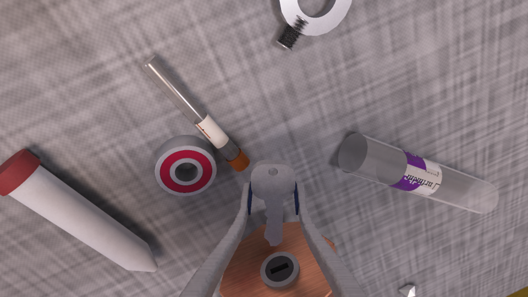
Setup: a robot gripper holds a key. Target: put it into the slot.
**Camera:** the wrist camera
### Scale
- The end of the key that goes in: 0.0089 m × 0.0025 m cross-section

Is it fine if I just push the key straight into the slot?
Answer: No. Tilt the key's tail end 15.5° to the left, pivoting on its tip. Turn it 15.5° anticlockwise, as seen from its tail end. Move the key 2 mm to the left and 3 mm toward the viewer. Then guide it straight in.
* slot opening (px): (279, 268)
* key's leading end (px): (273, 244)
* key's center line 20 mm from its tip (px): (273, 212)
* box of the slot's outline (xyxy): [269, 262, 288, 274]
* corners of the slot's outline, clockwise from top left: (269, 269), (287, 262), (288, 267), (271, 274)
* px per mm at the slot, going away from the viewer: 1.7
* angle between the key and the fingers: 90.0°
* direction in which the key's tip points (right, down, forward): [0.01, 0.87, 0.50]
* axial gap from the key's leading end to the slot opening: 15 mm
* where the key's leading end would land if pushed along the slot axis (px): (280, 262)
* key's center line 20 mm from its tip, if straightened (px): (261, 216)
